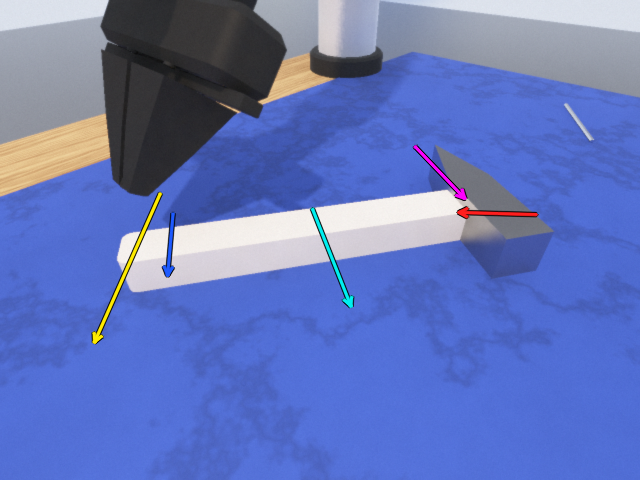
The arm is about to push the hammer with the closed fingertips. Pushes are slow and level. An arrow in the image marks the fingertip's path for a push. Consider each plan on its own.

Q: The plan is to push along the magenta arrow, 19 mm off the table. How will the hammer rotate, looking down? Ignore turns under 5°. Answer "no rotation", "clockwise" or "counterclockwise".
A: clockwise

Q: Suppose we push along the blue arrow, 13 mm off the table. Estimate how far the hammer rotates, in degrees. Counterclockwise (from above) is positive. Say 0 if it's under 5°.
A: 13
